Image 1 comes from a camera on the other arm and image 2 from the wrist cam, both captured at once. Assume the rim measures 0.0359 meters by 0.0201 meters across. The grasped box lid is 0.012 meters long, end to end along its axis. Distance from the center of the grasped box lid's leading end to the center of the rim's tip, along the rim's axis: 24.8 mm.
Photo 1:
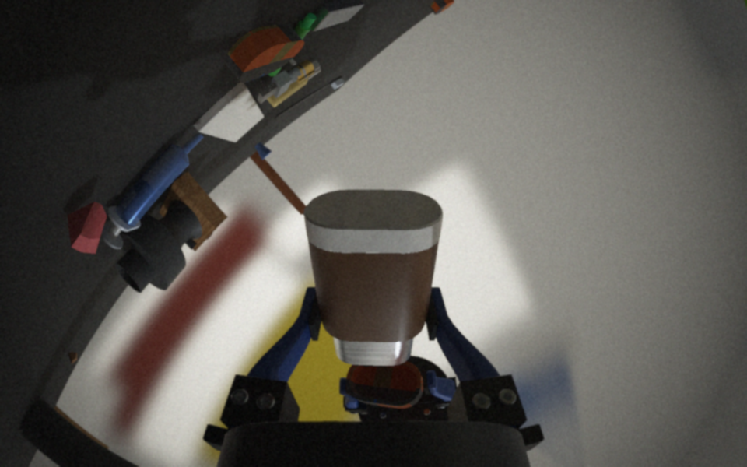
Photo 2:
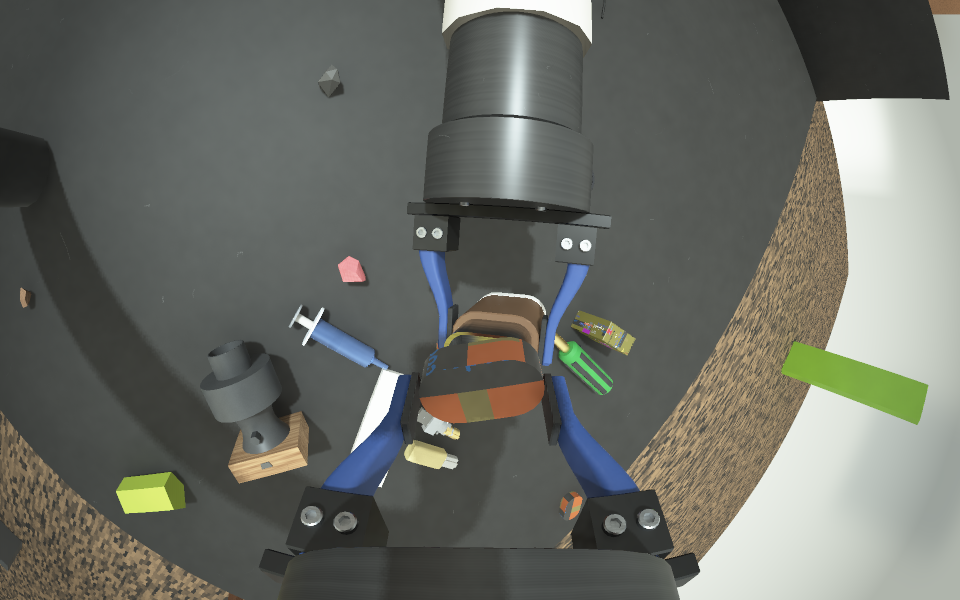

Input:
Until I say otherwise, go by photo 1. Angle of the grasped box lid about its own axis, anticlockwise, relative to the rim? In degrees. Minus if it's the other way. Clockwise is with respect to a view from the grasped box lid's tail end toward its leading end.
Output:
11.8
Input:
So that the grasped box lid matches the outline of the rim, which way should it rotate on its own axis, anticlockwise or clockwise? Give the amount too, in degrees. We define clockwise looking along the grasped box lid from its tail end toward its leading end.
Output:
clockwise, 11.8 deg
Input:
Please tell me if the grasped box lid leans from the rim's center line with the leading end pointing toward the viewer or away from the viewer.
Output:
toward
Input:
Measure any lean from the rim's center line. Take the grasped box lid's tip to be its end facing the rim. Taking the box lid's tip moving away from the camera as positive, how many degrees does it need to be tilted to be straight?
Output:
16.8°
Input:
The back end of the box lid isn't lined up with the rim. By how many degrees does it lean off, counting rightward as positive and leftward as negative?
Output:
+13.3°
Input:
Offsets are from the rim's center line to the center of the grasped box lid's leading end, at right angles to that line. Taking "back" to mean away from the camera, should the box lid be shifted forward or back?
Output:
back
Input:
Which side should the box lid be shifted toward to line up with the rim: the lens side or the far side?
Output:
the far side
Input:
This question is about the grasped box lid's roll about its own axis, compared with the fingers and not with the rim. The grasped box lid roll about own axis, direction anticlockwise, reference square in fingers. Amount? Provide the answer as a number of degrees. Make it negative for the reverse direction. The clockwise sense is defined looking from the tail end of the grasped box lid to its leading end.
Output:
11.8
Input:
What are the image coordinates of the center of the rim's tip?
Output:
(373, 347)
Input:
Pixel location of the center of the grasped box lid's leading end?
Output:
(382, 380)
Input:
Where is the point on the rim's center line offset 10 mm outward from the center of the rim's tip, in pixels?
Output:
(373, 358)
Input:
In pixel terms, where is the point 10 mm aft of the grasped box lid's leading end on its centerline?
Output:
(386, 384)
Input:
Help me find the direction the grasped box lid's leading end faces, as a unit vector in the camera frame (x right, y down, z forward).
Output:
[-0.24, -0.65, -0.72]
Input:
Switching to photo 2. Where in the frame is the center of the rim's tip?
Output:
(483, 356)
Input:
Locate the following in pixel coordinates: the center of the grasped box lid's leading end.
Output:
(481, 370)
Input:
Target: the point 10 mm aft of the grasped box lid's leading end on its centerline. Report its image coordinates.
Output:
(481, 389)
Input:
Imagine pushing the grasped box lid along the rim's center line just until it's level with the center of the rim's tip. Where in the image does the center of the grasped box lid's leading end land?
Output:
(495, 347)
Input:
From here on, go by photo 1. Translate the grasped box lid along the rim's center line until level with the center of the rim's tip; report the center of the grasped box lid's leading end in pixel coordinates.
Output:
(383, 355)
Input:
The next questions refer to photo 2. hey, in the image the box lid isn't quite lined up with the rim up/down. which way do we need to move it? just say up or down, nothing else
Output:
down
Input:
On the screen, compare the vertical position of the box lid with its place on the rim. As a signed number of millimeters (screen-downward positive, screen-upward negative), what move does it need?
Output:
+4.6 mm
